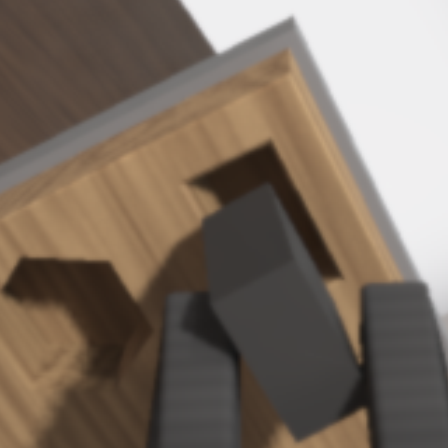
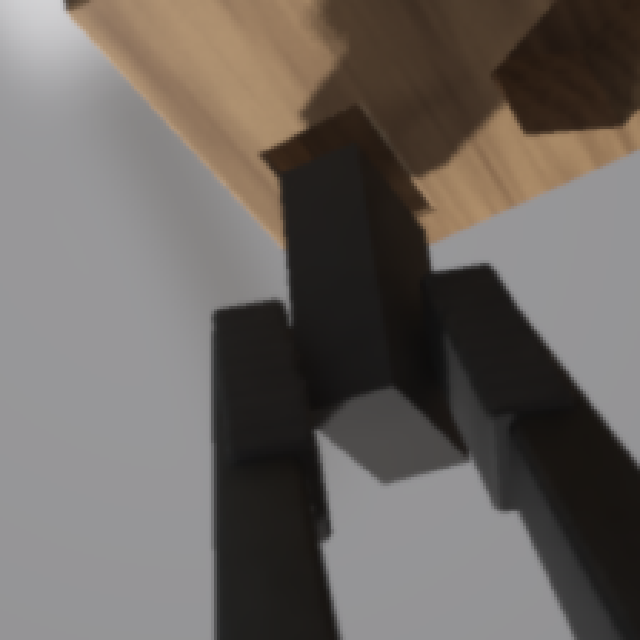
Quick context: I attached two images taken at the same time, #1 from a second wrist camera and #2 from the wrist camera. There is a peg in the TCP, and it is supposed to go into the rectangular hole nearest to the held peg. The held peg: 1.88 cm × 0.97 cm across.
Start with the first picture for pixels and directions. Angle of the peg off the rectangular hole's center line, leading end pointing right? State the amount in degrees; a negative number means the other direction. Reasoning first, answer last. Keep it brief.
Leading end at [269, 261]
30 mm back along its center line: [295, 354]
If it were straight, that would be at [269, 373]
The difference has a component of 26.1 px right
At about 9.53 px/mm, that's 26.1 / 9.53 = 2.7 mm
Its rear end leans asin(2.7 / 30) = 5° that way, so its leading end points left
Answer: -5
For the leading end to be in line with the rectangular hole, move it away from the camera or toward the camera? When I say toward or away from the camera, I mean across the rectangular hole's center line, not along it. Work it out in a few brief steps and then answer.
The first picture: leading end at [269, 261], rectangular hole at [264, 233]
The second picture: leading end at [353, 202], rectangular hole at [351, 182]
Let g be the gap along the axis, d the offset away from the first picture's camera, and s the offset to the right in the first picture
s ≈ 0.8 mm
In the first picture it looks 3.6 mm out along the axis: 0.37 g + 0.93 d - 0.01 s = 3.6
In the second picture it looks 2.3 mm out along the axis: 0.74 g - 0.66 d - 0.15 s = 2.3
Solving: g = 5.0 mm, d = 1.9 mm
Answer: toward
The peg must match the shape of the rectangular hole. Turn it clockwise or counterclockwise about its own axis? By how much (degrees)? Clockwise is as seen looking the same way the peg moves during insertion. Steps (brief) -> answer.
Across its leading end, its midline runs from [237, 279] to [302, 243]
Matched to the rectangular hole, that would run from [236, 278] to [302, 244]
So it's rolled about 1° counterclockwise
Answer: clockwise, 1°
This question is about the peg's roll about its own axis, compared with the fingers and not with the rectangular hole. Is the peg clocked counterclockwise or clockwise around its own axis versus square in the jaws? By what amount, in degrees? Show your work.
Across its leading end, its midline runs from [237, 279] to [302, 243]
Square in the fingers, that would run from [232, 264] to [306, 258]
So it's rolled about 25° counterclockwise
Answer: counterclockwise, 25°
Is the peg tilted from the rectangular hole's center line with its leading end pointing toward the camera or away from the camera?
away
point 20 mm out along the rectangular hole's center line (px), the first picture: [263, 296]
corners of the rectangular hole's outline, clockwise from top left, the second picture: [264, 154], [358, 106], [431, 208], [344, 249]
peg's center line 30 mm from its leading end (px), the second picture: [388, 438]
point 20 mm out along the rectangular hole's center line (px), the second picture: [388, 313]
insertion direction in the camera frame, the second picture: [-0.10, -0.71, 0.70]
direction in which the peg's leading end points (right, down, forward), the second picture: [-0.02, -0.76, 0.65]
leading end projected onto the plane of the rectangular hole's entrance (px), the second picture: [345, 172]
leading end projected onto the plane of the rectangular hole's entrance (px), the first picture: [269, 247]
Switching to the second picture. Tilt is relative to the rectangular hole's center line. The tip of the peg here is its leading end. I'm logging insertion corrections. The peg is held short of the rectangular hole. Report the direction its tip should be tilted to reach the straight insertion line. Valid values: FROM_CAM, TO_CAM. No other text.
FROM_CAM
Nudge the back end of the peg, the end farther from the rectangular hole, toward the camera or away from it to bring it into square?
Toward the camera
